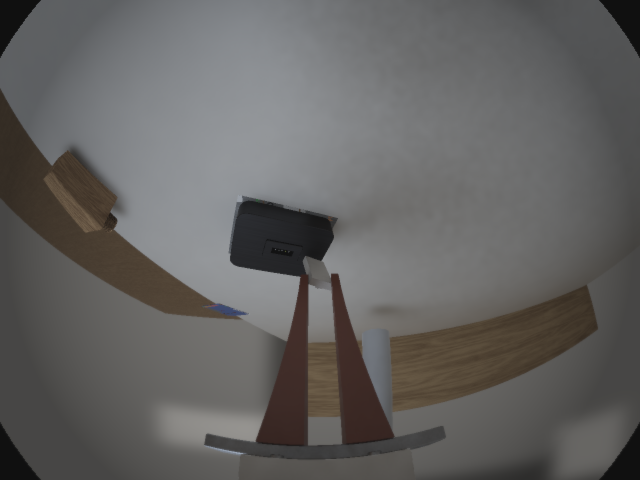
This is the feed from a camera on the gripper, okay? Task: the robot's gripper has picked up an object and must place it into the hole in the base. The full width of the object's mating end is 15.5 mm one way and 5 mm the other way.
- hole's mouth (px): (282, 252)
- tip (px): (313, 261)
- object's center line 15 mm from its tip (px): (317, 272)
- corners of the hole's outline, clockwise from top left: (272, 247), (293, 251), (291, 256), (270, 252)
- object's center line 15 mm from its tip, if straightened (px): (315, 276)
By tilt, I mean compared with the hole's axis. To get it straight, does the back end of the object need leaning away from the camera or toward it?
Away from the camera
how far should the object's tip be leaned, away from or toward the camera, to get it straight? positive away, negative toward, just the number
-17°
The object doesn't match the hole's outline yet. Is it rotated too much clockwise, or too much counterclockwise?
It's rotated too much clockwise.
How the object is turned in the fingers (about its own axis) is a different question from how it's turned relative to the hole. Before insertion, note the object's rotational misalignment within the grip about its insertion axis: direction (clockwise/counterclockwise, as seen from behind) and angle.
Clockwise, 29°
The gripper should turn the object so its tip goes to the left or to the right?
So the tip goes to the right.
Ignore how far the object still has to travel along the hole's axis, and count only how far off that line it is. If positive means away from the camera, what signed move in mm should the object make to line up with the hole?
-10.5 mm
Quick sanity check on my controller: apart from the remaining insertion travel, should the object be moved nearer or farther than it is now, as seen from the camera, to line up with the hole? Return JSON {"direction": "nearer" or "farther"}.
{"direction": "nearer"}
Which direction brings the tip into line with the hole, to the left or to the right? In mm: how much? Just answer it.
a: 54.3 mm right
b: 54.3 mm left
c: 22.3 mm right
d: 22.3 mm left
d
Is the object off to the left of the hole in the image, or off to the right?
It's off to the right.
